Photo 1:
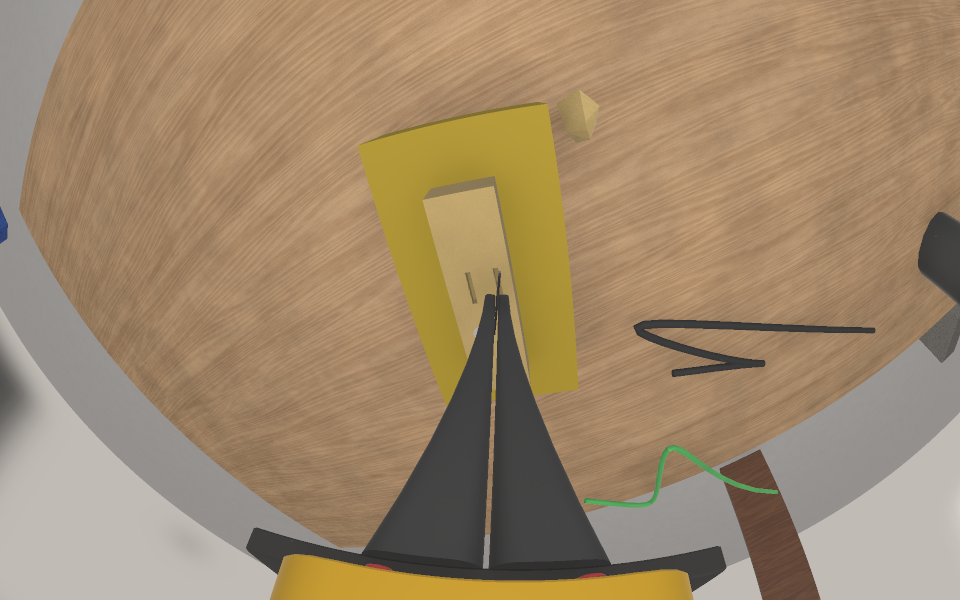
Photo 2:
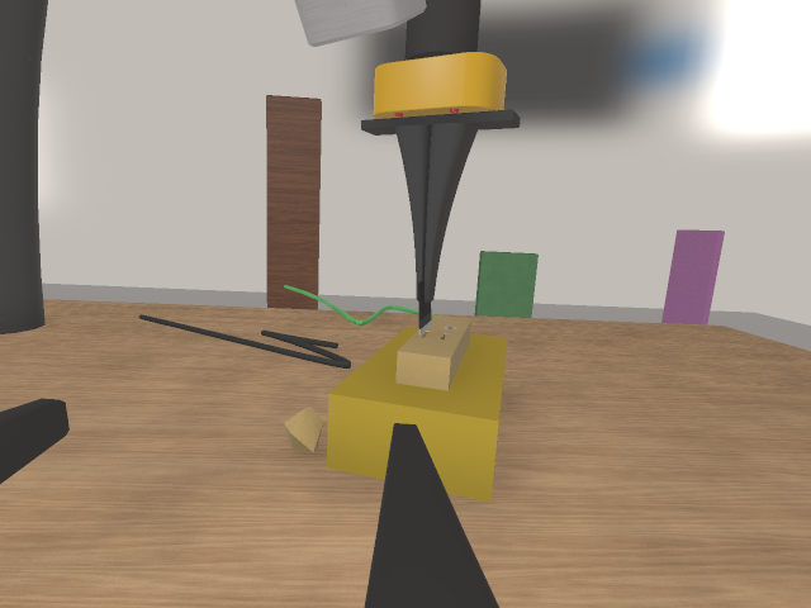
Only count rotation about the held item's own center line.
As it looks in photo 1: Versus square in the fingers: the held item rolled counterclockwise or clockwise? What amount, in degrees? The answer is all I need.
Clockwise, 4°

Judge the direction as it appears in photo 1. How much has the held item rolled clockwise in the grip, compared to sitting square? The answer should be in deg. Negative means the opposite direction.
4

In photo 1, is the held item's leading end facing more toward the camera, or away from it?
Away

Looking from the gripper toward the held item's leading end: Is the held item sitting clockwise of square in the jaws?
Yes
